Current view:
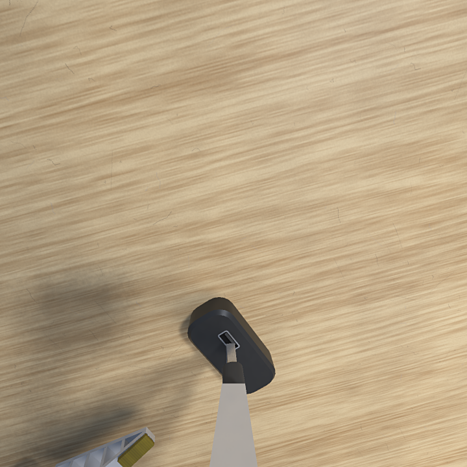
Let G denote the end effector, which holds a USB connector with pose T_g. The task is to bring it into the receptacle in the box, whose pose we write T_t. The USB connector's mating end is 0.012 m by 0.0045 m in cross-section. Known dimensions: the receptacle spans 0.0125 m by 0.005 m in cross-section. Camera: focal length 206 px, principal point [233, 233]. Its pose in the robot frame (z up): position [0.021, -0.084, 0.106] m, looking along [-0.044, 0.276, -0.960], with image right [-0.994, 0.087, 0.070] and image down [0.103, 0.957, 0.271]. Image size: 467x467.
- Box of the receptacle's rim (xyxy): [218, 331, 238, 350]
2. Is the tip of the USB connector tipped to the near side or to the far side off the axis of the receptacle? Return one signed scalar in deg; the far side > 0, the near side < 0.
-3
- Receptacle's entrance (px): [229, 341]
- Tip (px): [230, 351]
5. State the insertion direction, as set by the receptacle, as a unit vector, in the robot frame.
[0.00, 0.00, -1.00]
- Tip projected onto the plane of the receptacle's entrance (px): [230, 346]
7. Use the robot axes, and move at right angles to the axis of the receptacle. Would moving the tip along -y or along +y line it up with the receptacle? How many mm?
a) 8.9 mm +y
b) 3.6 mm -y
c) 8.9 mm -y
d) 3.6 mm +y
b
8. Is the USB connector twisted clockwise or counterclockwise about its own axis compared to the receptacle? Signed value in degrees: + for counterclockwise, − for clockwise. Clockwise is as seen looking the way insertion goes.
-33
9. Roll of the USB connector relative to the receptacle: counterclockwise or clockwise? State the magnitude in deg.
33 degrees clockwise
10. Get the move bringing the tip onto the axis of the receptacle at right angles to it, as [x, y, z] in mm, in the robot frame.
[0.2, -3.6, 0.0]
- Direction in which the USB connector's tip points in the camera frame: [-0.09, -0.31, 0.95]
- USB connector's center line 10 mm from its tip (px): [231, 369]
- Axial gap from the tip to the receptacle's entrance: 3.8 mm
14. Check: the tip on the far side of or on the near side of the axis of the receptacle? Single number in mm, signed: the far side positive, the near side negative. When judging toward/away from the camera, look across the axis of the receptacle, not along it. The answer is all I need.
3.6
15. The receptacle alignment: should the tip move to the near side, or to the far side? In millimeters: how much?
3.6 mm to the near side
